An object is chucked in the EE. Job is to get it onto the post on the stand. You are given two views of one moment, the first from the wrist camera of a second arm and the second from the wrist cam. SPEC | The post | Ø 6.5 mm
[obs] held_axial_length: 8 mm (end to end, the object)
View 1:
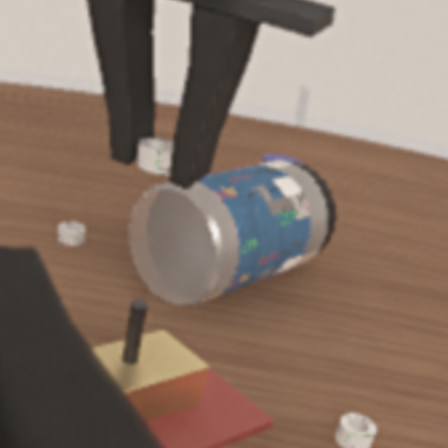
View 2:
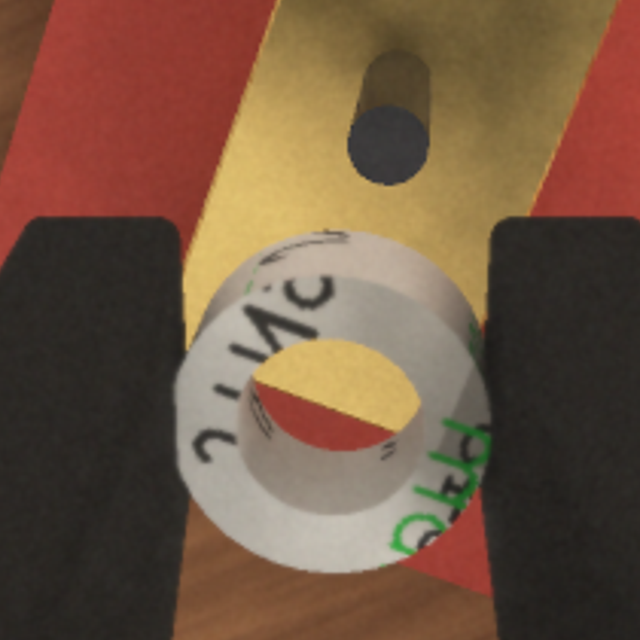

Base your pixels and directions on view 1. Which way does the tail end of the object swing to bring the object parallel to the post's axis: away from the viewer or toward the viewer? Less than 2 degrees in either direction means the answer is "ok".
ok
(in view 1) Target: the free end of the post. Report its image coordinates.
(139, 304)
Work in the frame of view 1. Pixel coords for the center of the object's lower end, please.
(159, 167)
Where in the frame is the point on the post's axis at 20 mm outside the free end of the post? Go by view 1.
(147, 254)
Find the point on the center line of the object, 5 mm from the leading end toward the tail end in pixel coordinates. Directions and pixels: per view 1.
(161, 153)
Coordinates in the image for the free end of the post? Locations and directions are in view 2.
(388, 145)
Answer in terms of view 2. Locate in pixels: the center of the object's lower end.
(340, 370)
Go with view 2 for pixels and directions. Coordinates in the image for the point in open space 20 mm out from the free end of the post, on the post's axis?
(377, 212)
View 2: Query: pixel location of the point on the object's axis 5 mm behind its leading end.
(333, 406)
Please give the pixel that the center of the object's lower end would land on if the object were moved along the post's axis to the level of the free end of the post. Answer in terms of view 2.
(381, 141)
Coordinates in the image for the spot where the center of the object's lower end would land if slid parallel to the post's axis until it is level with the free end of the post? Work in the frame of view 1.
(138, 303)
